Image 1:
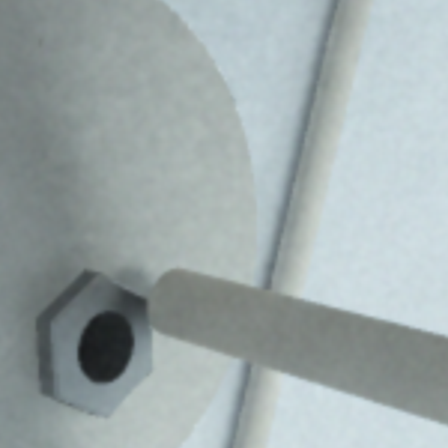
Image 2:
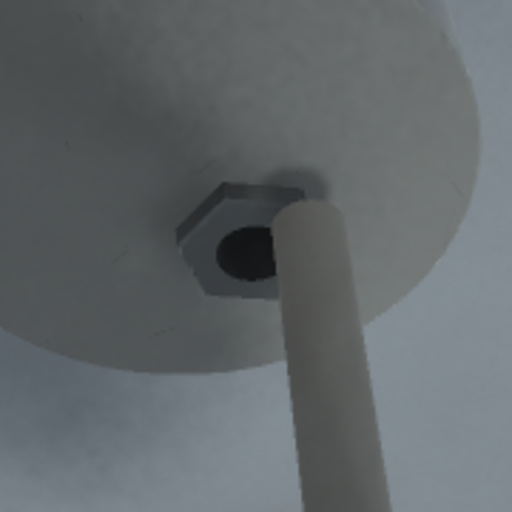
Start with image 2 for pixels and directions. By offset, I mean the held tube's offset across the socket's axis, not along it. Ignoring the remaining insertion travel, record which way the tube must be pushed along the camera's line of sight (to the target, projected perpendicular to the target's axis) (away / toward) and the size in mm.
Away, 5.5 mm
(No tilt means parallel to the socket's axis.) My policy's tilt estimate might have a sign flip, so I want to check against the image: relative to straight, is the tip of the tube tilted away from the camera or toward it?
The tip is tilted toward the camera.
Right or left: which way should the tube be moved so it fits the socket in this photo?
left
